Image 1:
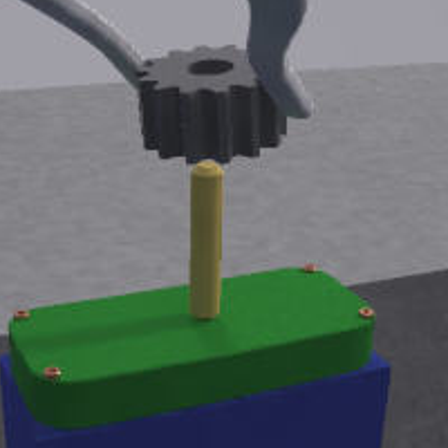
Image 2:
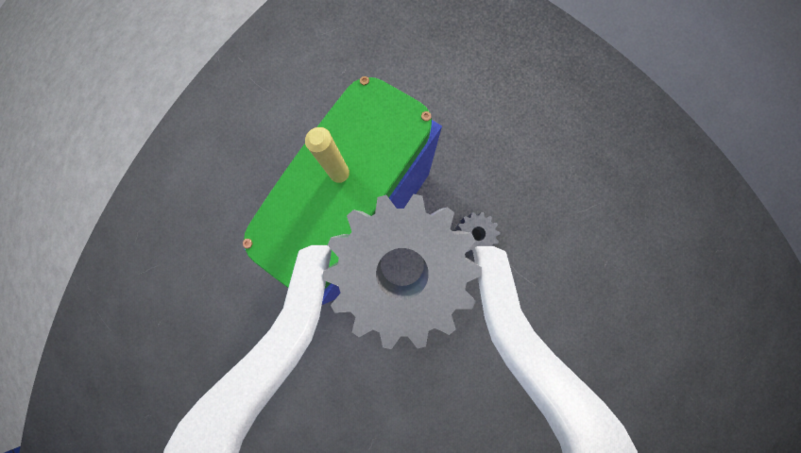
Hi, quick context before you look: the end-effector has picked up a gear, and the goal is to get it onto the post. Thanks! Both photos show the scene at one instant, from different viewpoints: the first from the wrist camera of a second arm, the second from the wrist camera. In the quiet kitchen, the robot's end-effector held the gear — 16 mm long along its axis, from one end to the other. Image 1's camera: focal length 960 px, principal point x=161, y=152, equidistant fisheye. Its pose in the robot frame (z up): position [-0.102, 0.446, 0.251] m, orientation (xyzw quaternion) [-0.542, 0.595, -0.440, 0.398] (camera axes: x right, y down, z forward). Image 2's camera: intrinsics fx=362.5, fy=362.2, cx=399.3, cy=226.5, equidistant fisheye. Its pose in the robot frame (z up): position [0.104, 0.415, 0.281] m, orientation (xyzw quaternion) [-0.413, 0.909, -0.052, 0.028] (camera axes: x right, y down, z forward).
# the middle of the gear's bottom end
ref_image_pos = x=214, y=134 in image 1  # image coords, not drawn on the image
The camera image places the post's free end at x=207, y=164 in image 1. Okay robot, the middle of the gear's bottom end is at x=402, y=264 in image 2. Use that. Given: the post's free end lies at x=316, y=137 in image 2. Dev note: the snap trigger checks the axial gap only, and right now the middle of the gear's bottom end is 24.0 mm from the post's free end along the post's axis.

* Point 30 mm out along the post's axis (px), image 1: x=209, y=61
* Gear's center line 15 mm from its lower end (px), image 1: x=210, y=72
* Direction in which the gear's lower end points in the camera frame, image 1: [0.08, 0.91, 0.40]
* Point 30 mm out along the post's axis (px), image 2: x=292, y=98
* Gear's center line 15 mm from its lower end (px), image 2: x=402, y=273
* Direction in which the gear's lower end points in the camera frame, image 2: [0.01, -0.02, 1.00]
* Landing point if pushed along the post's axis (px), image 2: x=402, y=265
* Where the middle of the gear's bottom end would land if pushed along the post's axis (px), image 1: x=212, y=232
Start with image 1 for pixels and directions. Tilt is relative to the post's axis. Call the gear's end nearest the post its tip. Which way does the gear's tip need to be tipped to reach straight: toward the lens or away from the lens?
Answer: Toward the lens, by 7°.
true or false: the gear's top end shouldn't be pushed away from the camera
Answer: false
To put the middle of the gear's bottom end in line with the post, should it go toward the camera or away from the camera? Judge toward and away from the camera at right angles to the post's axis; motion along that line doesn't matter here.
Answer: Away
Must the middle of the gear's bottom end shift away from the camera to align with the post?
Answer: Yes
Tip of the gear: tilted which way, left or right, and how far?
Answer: 4° to the right
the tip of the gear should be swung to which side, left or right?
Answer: left
